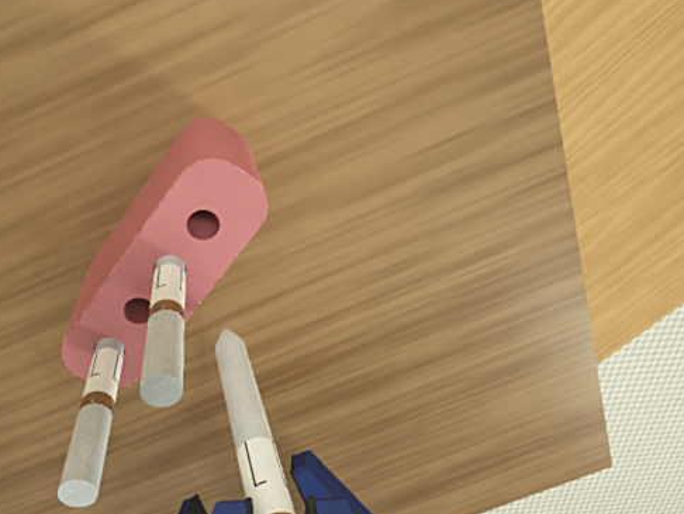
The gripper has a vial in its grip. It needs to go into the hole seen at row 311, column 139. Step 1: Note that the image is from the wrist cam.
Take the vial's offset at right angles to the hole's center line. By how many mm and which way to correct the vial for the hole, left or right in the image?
26.5 mm left
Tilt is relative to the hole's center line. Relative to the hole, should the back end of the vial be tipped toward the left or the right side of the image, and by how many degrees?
Toward the left side, 5 degrees
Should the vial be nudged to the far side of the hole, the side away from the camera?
No
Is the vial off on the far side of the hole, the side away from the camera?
Yes
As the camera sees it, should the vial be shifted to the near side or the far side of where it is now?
the near side
